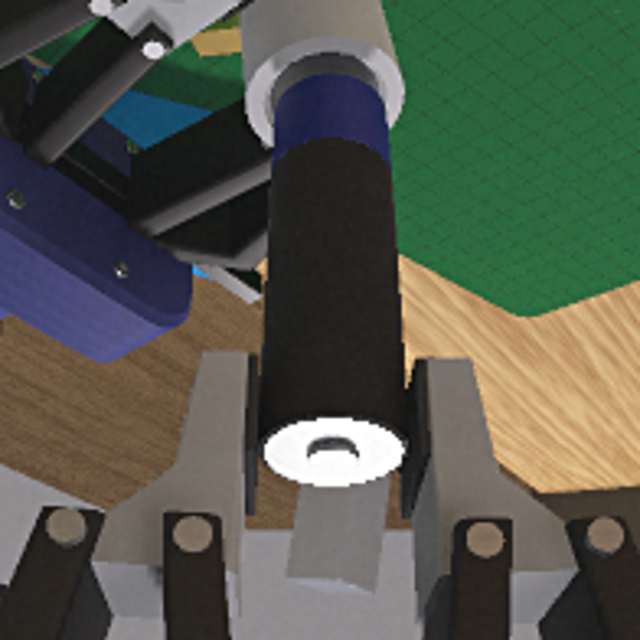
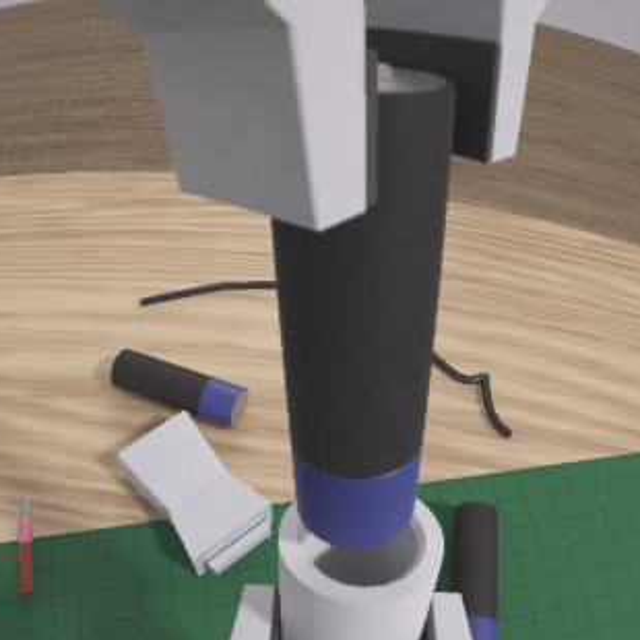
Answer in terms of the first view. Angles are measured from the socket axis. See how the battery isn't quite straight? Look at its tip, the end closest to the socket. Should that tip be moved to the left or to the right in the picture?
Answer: Left

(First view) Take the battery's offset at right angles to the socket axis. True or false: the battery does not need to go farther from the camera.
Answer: False

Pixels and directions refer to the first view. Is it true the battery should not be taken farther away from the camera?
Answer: No

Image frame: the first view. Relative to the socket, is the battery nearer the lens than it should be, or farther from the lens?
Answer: Nearer
